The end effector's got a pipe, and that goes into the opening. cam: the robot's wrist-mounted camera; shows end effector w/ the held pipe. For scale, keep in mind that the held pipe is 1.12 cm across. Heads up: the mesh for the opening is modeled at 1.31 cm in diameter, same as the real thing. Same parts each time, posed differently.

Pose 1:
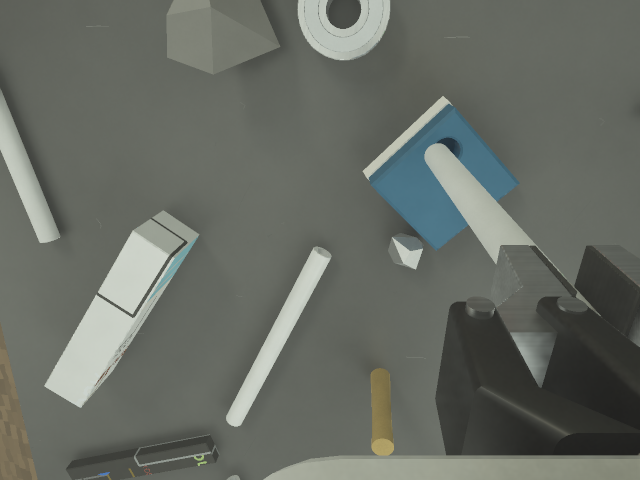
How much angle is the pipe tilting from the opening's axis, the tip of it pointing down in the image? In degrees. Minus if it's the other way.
-2.2

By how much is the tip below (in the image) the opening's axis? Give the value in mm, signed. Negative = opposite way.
-1

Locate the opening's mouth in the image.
(446, 152)

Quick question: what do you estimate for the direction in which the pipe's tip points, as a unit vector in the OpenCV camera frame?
[0.00, -0.46, 0.89]

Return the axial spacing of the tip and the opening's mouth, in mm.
9

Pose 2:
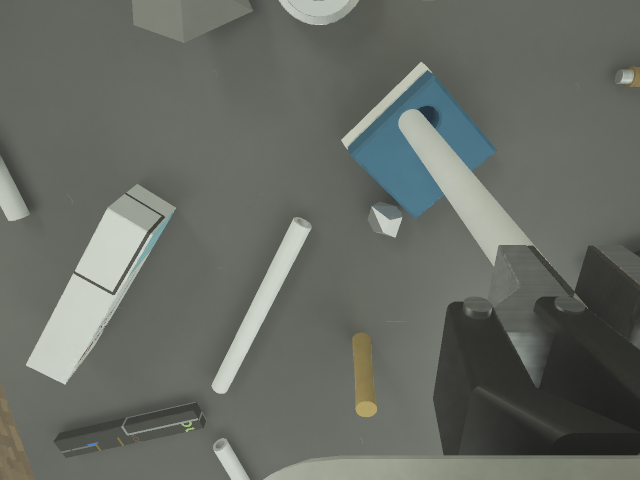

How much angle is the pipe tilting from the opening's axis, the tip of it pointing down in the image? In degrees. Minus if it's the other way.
-4.6

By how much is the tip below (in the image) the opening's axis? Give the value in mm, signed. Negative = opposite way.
-4

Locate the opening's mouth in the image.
(425, 120)

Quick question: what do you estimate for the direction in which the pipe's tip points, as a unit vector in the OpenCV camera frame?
[-0.11, -0.57, 0.81]

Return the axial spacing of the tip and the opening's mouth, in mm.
15

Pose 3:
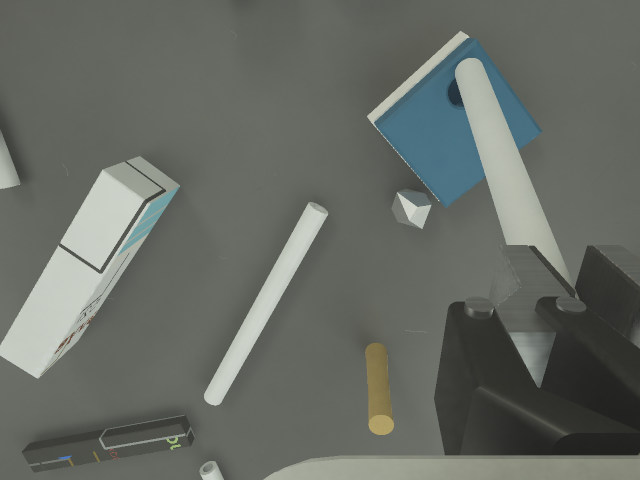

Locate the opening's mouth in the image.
(464, 91)

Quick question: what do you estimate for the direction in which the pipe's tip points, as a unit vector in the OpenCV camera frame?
[0.06, -0.72, 0.69]

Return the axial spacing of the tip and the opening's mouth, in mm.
2

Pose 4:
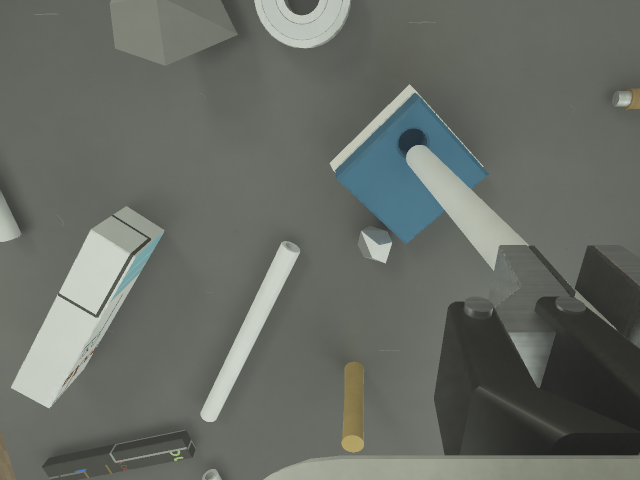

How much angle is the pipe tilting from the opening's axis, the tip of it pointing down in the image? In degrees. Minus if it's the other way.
0.3

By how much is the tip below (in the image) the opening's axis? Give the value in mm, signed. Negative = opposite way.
5

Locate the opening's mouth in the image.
(413, 143)

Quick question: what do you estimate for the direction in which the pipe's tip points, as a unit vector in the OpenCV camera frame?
[-0.07, -0.46, 0.89]

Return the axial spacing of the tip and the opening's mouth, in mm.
4
